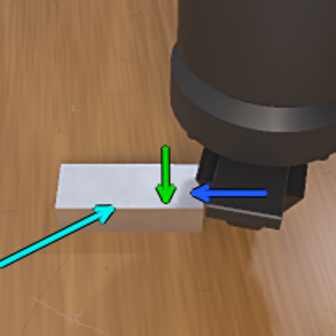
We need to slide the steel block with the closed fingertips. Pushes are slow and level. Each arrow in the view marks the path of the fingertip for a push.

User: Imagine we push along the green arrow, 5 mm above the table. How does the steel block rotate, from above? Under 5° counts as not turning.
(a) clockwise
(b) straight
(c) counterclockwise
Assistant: a
